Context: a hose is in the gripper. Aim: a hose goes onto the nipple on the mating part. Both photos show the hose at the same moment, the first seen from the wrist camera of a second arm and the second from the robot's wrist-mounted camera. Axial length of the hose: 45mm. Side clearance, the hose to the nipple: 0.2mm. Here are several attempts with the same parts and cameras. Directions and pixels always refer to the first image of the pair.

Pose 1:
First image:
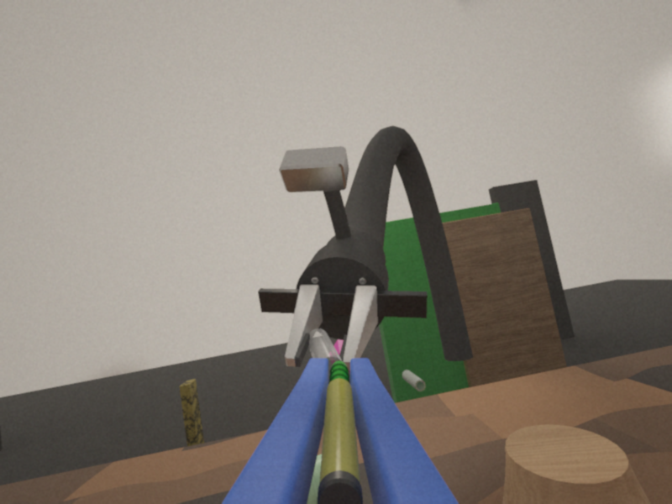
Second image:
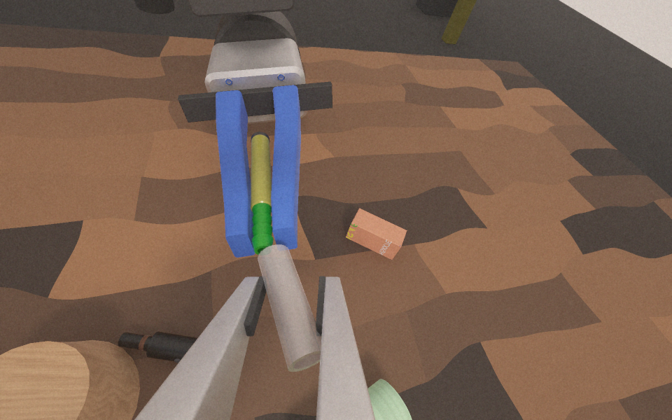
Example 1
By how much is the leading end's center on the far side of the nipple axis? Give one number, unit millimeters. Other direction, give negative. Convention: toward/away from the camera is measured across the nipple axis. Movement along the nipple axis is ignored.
1.6
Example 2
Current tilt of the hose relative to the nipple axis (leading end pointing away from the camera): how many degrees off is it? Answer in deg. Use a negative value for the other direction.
2
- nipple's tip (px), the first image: (339, 368)
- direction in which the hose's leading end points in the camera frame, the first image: [0.20, 0.05, -0.98]
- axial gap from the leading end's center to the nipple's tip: 1.8 mm

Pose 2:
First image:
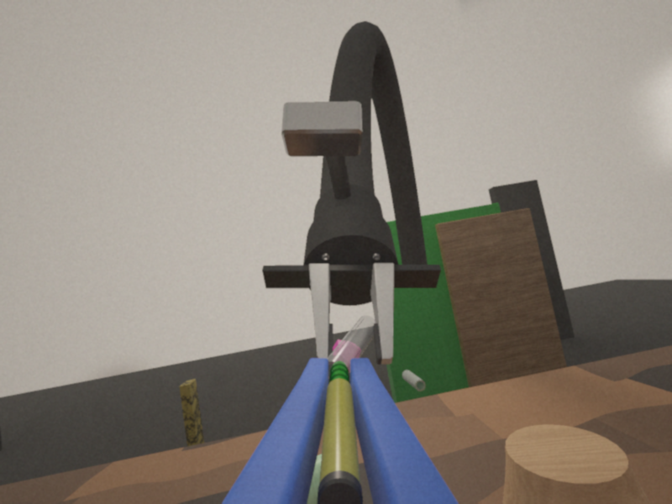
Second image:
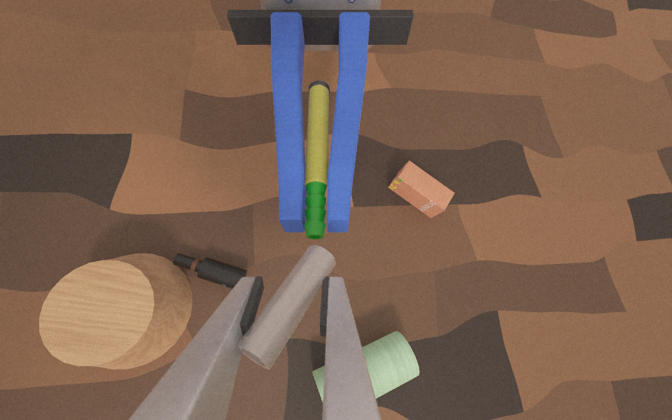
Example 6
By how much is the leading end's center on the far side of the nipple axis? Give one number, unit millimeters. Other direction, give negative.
4.7
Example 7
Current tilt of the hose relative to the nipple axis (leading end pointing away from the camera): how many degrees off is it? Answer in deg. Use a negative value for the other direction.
22
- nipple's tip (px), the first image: (339, 368)
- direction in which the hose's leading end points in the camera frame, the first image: [-0.48, 0.33, -0.81]
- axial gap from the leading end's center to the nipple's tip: 6.7 mm

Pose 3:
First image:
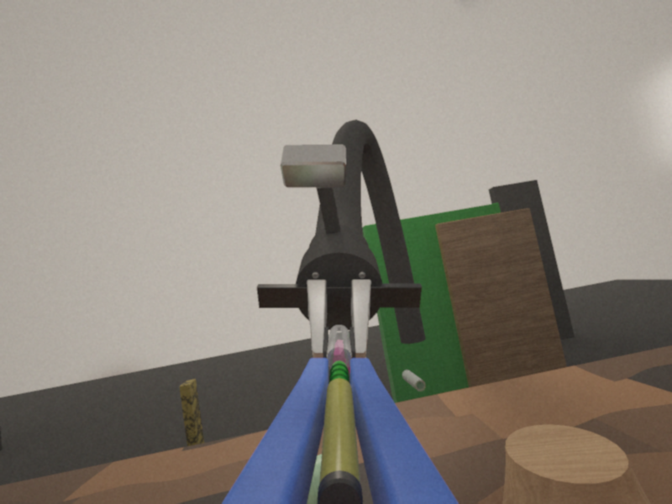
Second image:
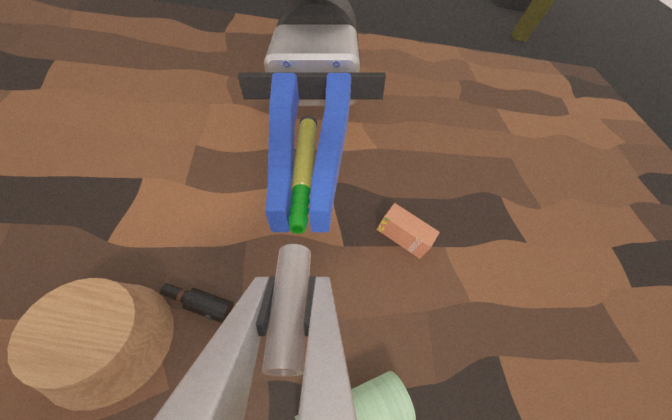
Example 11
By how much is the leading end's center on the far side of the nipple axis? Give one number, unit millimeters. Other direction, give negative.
0.0
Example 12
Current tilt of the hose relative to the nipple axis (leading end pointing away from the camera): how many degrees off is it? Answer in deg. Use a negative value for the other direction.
0
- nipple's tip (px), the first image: (339, 368)
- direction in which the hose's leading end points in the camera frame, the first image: [-0.02, 0.01, -1.00]
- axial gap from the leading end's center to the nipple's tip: 11.4 mm

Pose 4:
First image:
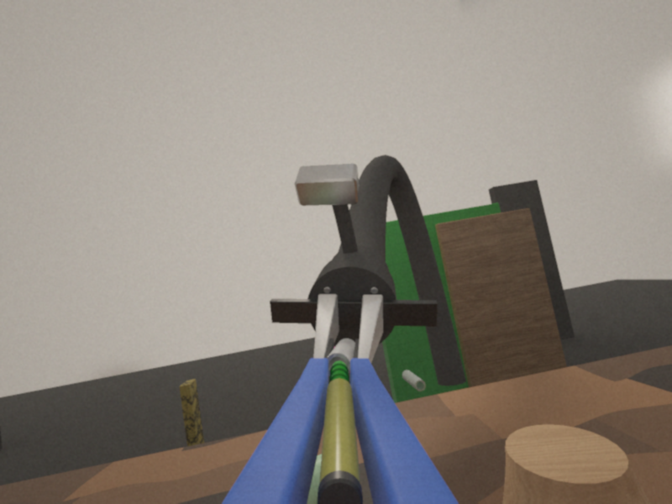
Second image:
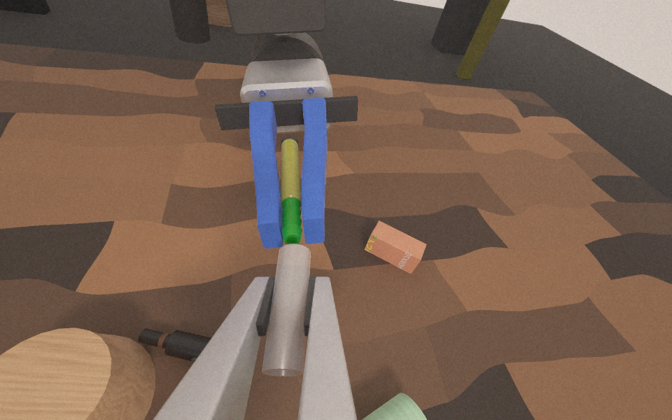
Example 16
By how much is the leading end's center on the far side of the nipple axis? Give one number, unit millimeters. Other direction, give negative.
1.2
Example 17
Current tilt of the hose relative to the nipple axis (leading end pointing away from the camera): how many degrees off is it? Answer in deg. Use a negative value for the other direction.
-8
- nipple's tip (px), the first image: (339, 368)
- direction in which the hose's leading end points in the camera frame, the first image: [-0.15, -0.12, -0.98]
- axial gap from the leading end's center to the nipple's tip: 5.4 mm
